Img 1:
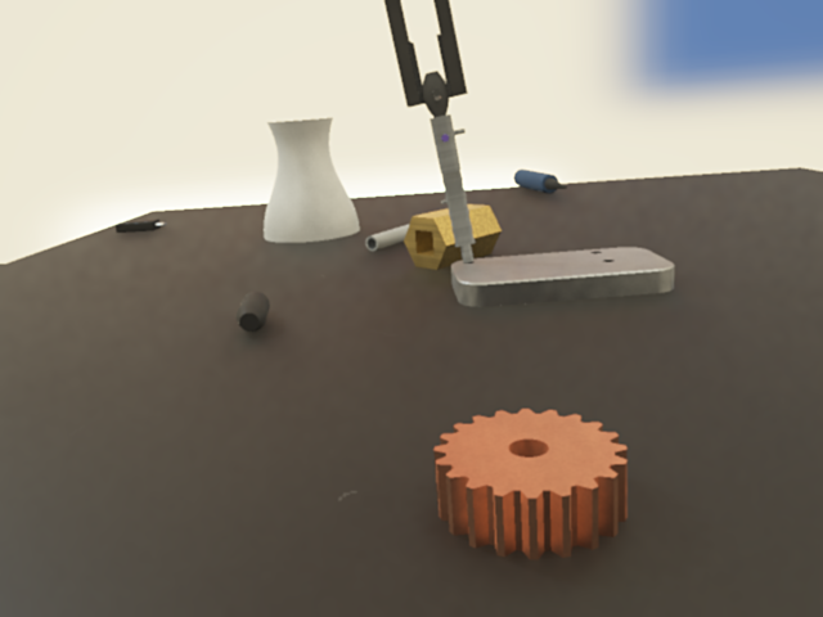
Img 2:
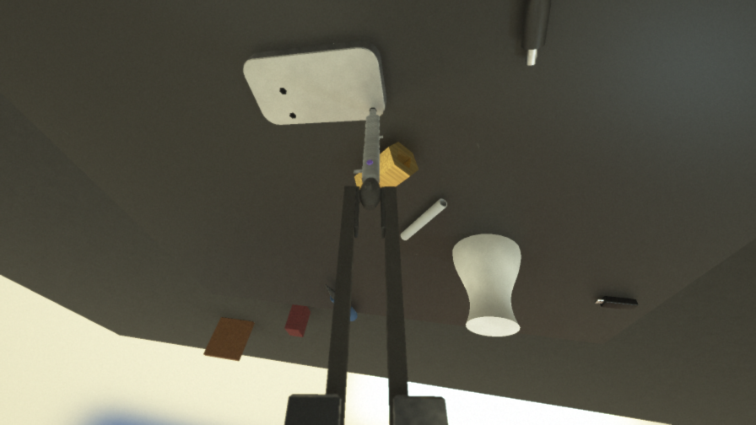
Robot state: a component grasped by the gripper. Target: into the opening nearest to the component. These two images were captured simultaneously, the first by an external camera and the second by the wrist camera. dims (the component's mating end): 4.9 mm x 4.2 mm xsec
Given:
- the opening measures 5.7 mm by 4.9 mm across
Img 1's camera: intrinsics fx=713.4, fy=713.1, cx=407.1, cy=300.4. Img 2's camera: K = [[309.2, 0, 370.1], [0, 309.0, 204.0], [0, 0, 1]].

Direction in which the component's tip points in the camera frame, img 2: [0.02, -0.76, 0.65]
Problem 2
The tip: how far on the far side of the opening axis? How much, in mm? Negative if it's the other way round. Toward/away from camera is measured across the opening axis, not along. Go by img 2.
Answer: 0.1
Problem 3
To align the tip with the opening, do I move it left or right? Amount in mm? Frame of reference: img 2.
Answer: Left, 0.1 mm
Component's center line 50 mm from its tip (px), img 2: (371, 158)
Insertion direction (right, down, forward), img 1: [0.07, 0.96, 0.26]
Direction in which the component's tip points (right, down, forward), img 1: [0.21, 0.95, 0.23]
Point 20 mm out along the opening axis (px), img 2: (368, 127)
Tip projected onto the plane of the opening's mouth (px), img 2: (373, 110)
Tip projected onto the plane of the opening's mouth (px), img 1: (468, 262)
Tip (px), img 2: (372, 111)
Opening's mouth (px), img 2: (372, 110)
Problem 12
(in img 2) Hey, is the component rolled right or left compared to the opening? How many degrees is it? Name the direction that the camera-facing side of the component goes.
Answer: Hard to tell from this view: somewhere between 10° left and 28° right. I'd look again from closer, or from another side.
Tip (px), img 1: (468, 261)
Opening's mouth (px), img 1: (468, 262)
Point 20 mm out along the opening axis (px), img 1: (466, 220)
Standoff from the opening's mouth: 0.4 mm
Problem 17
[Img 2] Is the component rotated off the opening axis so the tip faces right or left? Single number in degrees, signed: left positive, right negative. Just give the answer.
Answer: 8
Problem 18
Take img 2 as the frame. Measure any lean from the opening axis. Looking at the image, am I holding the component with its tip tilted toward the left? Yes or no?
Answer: Yes
